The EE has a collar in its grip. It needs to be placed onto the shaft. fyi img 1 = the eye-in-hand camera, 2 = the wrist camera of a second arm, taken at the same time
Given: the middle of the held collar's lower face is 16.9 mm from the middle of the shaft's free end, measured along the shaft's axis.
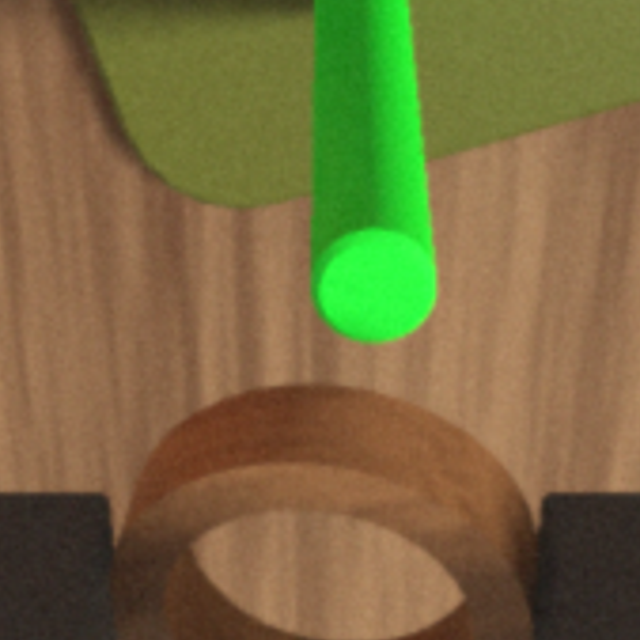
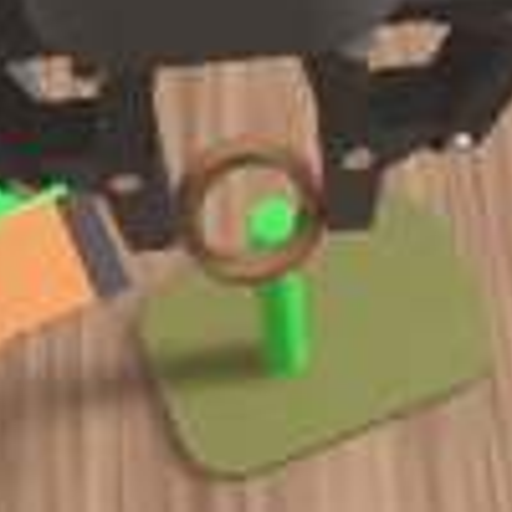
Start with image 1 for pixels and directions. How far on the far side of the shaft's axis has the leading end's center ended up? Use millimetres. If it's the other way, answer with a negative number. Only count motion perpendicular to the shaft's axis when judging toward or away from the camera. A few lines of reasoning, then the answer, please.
Image 1: leading end at [333, 541], shaft at [373, 291]
Image 2: leading end at [252, 216], shaft at [269, 219]
Let g be the gap along the axis, d the offset away from image 1's camera, and s the offset to the right in image 1
s ≈ -2.8 mm
In image 1 it looks 14.4 mm out along the axis: 0.47 g + 0.88 d + 0.02 s = 14.4
In image 2 it looks 0.9 mm out along the axis: 0.45 g - 0.89 d + 0.01 s = 0.9
Solving: g = 16.8 mm, d = 7.5 mm
Final answer: 7.5
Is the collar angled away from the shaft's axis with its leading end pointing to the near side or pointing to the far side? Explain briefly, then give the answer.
If it were straight, the collar would be seen about 36° from end-on
It's seen about 45° from end-on
Its tail end leans 45 - 36 = 9° to the far side, so its leading end points to the near side
Final answer: near side
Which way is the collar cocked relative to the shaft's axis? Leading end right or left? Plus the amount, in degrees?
right, 8 degrees
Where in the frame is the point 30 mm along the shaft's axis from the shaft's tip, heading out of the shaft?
[385, 570]
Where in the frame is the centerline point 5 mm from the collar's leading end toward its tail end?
[322, 601]
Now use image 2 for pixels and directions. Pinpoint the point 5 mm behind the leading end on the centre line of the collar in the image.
[247, 207]
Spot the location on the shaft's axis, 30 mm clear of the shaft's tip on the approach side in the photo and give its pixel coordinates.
[260, 136]
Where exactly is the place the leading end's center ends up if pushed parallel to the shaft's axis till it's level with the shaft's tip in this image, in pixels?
[258, 260]
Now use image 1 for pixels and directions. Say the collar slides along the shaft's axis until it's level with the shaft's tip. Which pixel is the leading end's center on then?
[332, 393]
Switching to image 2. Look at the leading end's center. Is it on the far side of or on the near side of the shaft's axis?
near side
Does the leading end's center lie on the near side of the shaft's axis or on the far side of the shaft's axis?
near side
